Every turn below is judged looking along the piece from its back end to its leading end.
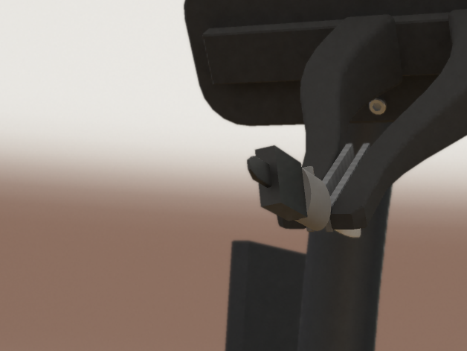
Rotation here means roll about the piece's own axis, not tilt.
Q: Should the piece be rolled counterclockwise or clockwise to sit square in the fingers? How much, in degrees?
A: counterclockwise, 11°

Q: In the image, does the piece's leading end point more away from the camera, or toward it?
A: toward
